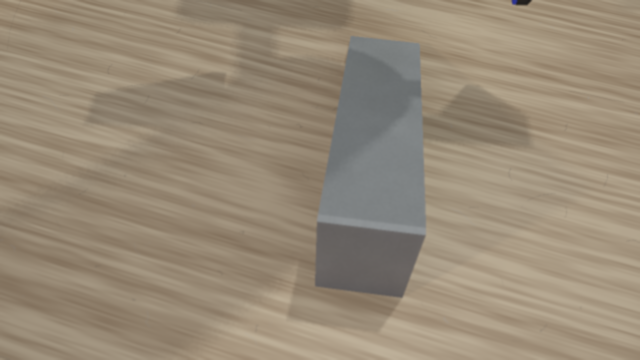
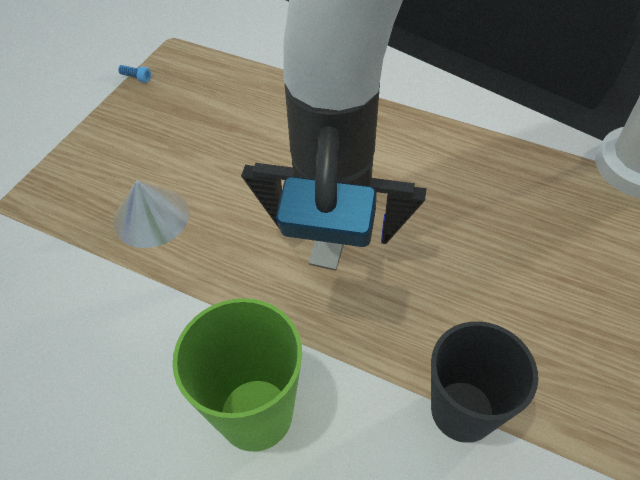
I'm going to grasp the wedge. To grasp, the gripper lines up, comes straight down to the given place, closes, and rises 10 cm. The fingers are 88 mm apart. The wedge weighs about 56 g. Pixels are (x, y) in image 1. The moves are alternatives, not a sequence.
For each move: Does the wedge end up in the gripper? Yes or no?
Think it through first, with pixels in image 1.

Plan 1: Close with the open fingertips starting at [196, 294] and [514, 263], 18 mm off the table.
Way in: clear.
The fingers overlap it by 24 mm from their tips.
They meet a corner or a slope.
That's too steep for friction to hold.
Answer: No

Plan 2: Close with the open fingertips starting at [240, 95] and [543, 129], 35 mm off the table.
Way in: clear.
Between the pads: nothing. They close 6 mm short of it.
Answer: No

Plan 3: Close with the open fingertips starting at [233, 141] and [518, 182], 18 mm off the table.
Way in: clear.
The fingers overlap it by 13 mm from their tips.
Width at the pads: 26 mm
Once gripped, the pads press on it head-on.
Weight: about 56 g
Center of mass: [373, 166], 1 mm horizontally from the middle of where it's gripped
The pads can hold that.
Answer: Yes
